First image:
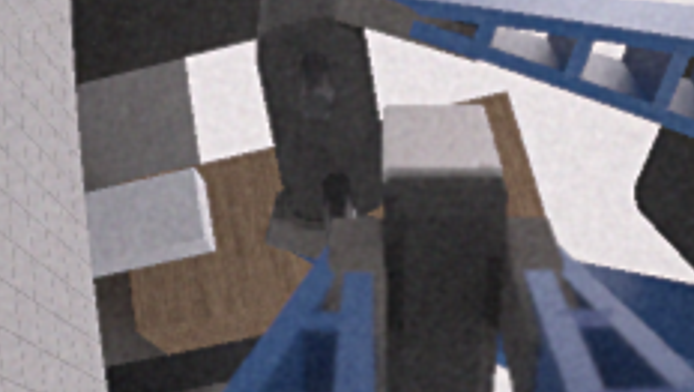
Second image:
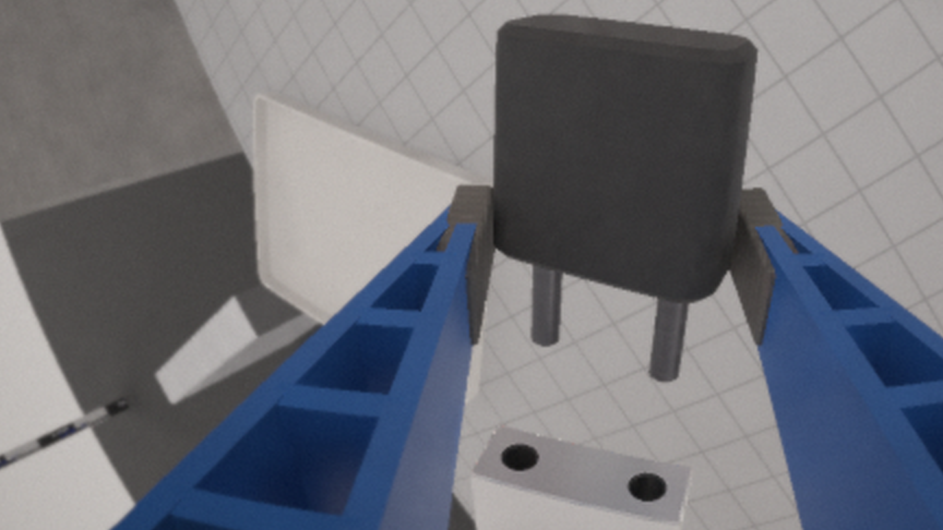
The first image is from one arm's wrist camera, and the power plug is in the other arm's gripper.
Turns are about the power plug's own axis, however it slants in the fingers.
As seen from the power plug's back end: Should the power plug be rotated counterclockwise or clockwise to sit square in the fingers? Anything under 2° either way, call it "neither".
Counterclockwise
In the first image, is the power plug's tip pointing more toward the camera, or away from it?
Toward
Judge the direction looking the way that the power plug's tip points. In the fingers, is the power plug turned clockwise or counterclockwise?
Clockwise
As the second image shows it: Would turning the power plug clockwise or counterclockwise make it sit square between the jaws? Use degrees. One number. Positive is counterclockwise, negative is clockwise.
25.9
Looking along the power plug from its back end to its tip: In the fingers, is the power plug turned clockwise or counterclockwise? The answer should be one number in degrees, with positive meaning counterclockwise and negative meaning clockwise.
-25.9
